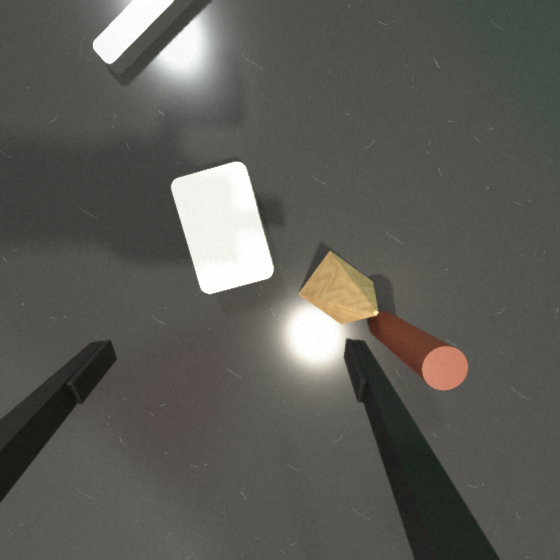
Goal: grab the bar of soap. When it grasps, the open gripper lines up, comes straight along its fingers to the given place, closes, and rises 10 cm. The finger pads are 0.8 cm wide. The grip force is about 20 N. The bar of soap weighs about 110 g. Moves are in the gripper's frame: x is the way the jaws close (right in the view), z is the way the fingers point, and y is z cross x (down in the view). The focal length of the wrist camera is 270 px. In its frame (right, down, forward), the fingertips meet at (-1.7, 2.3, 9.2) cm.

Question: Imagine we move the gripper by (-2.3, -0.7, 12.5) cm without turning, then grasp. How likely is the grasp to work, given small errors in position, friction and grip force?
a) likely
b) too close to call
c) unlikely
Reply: c

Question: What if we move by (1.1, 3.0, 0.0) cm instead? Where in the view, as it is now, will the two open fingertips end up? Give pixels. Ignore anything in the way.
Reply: (163, 409) and (365, 408)

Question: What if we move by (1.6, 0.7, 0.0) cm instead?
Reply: (165, 363) and (388, 362)

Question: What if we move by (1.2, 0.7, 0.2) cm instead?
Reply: (155, 360) and (373, 359)

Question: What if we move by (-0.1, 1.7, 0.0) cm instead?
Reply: (126, 386) and (338, 385)

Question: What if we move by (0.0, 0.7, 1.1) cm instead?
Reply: (135, 344) and (336, 343)

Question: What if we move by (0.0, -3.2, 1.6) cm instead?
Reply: (115, 243) and (343, 242)
